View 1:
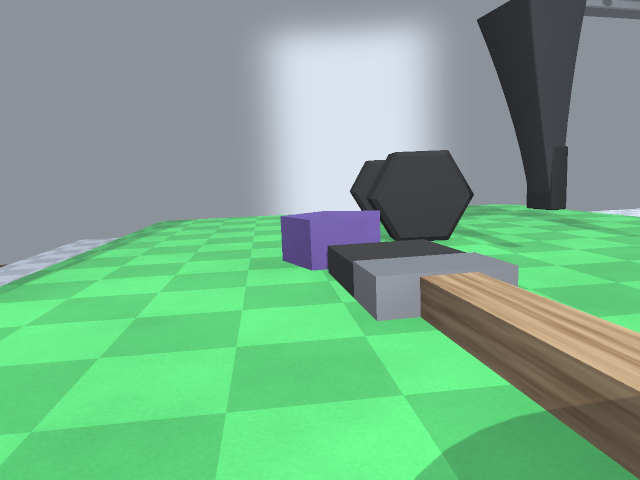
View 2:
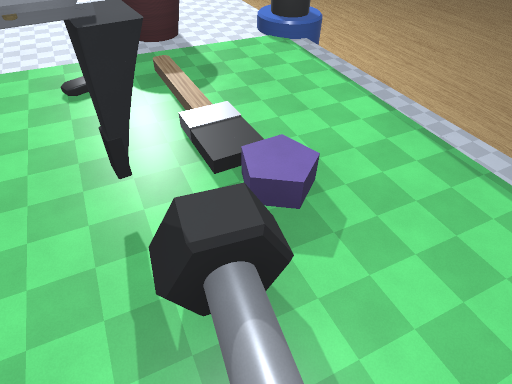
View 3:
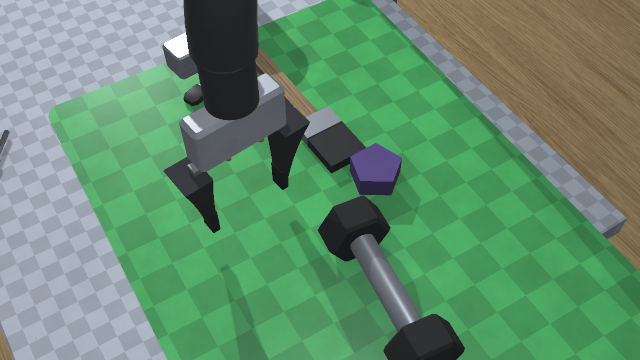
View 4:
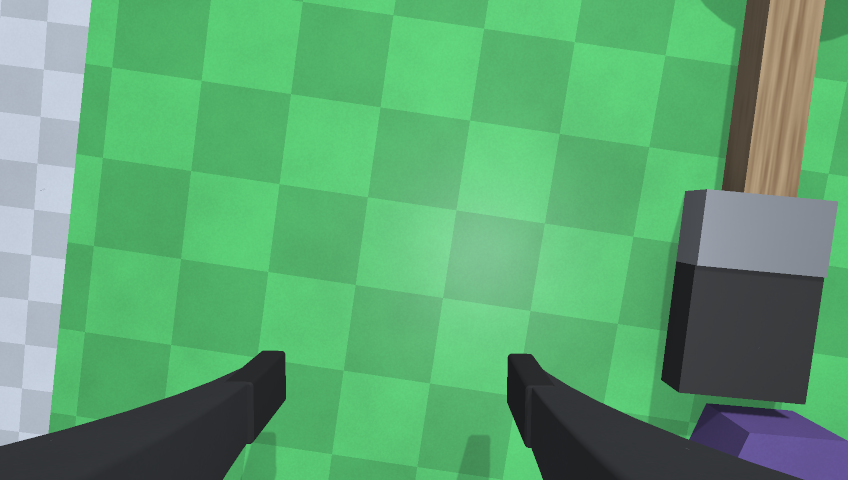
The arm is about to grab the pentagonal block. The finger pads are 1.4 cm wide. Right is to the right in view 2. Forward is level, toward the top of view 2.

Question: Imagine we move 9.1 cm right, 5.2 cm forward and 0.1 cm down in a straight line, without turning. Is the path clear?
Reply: Yes.
